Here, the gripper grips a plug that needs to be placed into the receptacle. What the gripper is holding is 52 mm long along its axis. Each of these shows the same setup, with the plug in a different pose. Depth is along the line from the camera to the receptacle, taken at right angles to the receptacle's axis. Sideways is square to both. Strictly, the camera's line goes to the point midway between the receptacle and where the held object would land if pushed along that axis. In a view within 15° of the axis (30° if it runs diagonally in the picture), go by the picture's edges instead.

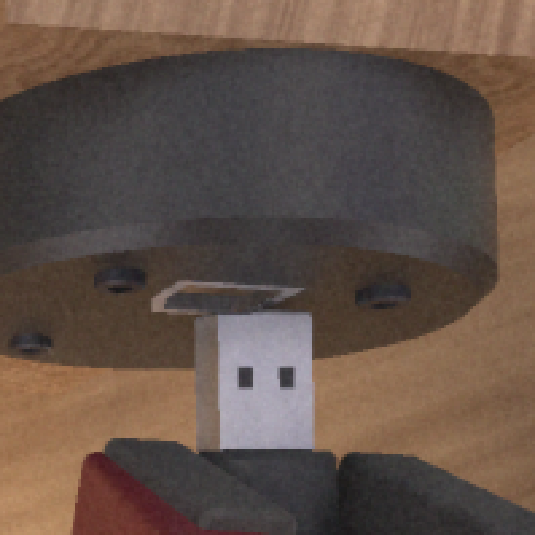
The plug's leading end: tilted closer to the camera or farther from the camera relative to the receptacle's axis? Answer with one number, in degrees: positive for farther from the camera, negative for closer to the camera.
-8.5
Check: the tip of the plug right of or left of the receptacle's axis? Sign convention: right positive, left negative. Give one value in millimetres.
2
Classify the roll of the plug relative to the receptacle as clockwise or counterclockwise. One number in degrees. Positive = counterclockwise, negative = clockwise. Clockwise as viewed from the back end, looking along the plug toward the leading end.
0.2
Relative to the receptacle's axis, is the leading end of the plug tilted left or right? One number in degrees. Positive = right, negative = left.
-0.7
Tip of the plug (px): (244, 315)
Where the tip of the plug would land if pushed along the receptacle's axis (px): (243, 307)

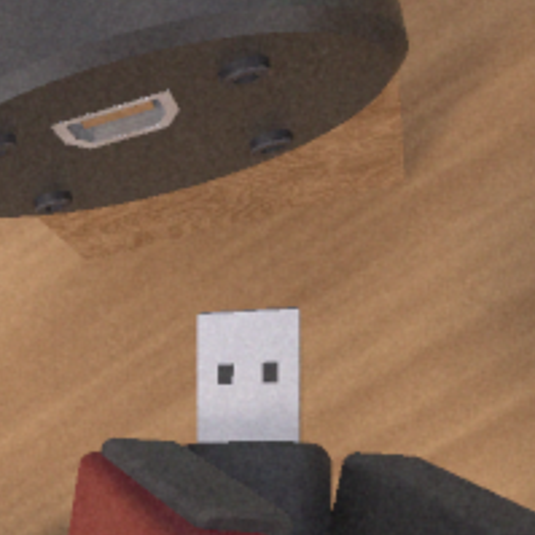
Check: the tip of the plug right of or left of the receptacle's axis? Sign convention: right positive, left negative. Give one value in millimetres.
8
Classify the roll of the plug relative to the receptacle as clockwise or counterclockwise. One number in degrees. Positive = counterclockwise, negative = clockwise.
-0.4
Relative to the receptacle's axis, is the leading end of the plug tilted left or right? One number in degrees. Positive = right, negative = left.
10.2
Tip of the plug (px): (252, 318)
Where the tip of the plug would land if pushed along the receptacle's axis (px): (208, 99)

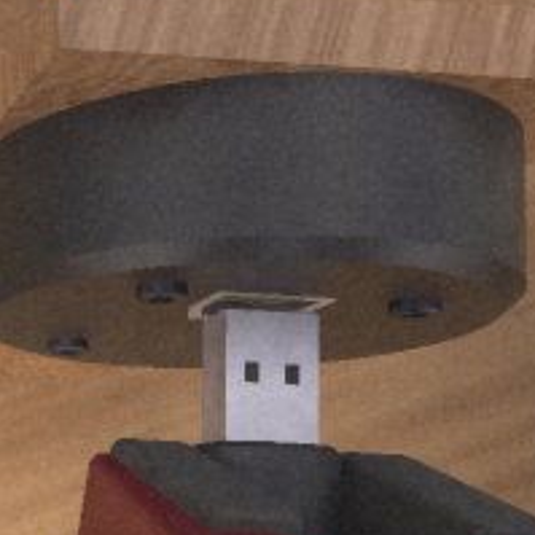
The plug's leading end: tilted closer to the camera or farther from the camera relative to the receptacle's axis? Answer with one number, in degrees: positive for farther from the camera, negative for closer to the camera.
0.0
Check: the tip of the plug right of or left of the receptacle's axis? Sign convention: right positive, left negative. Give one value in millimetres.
0
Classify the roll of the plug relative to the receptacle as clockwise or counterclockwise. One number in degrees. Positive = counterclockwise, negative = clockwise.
0.0
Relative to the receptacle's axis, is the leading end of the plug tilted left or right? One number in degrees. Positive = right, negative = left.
0.0
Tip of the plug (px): (252, 318)
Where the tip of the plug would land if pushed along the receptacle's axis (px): (252, 307)

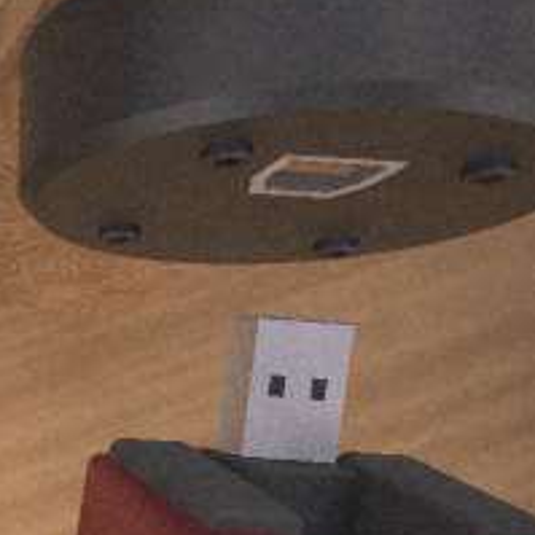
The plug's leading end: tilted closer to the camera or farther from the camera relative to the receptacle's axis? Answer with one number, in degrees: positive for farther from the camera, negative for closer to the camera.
-11.4
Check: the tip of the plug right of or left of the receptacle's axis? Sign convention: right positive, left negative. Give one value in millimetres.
-2
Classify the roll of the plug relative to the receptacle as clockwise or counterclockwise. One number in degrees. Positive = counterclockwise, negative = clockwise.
0.0
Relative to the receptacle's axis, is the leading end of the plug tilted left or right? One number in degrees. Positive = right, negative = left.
6.9
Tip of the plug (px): (285, 318)
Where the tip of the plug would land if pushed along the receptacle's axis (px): (285, 175)

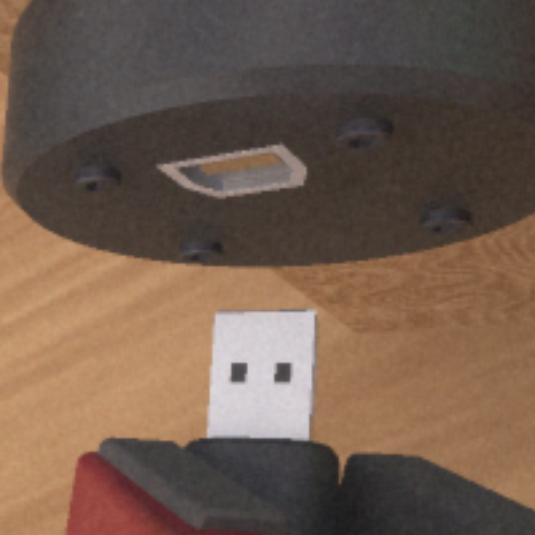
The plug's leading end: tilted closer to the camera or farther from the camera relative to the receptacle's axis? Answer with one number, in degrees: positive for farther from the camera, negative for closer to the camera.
1.3
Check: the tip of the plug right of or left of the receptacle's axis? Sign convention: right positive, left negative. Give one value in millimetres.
3
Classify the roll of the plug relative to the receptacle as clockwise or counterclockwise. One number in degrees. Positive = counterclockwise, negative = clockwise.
-14.1
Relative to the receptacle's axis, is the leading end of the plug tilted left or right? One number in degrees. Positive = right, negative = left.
0.4
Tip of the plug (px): (268, 320)
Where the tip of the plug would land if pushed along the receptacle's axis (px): (274, 201)
